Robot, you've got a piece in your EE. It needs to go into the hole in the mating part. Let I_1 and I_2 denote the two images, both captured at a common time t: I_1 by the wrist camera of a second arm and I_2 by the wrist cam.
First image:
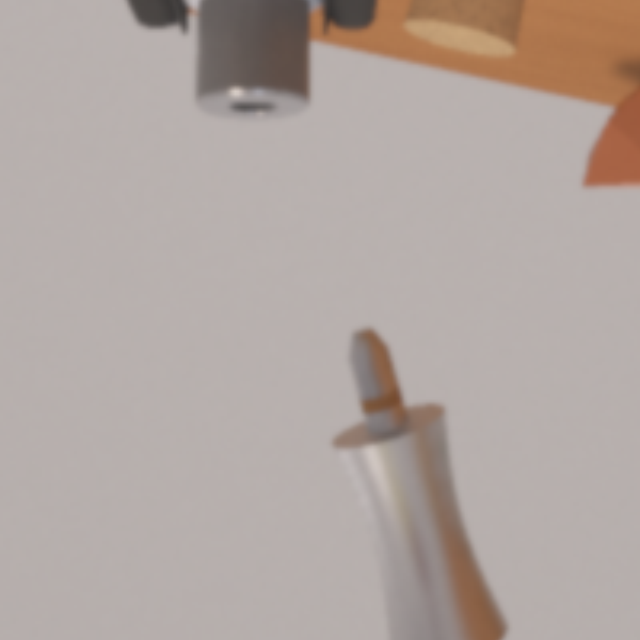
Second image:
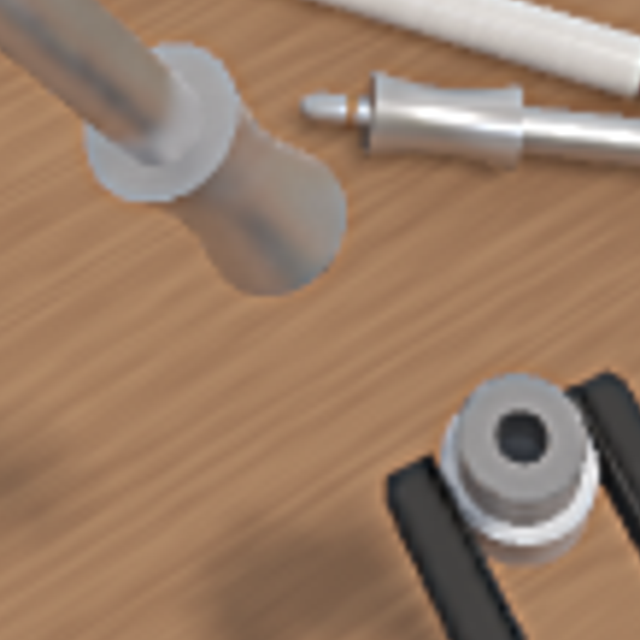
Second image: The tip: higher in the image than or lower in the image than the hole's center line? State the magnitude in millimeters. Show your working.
Tip at (319, 262), hole at (521, 436)
Gap along the axis ≈ 21.7 mm
Pushed straight in, it lands at (334, 329)
Its miss has a component of 117.7 px up in the image
Scale that way ≈ 10.42 px/mm
Offset = 117.7 / 10.42 = 11.3 mm
Answer: Higher, 11.3 mm
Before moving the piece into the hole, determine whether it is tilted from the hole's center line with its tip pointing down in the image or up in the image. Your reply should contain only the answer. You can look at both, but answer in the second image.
Down
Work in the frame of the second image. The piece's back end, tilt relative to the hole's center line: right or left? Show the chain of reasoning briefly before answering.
Tip at (319, 262)
50 mm back along its center line: (57, 31)
If it were straight, that would be at (272, 35)
The difference has a component of 218.7 px left
At about 14.3 px/mm, that's 218.7 / 14.3 = 15.3 mm
Its back end leans asin(15.3 / 50) = 18° that way, so its tip points right
Answer: Left
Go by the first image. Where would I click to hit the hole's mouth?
(253, 107)
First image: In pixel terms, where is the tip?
(361, 330)
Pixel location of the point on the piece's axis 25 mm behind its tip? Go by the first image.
(427, 562)
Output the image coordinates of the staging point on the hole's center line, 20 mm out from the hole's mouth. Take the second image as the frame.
(526, 382)
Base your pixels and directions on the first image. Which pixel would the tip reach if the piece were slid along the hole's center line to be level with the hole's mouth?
(357, 138)
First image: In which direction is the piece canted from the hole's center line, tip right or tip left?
Left
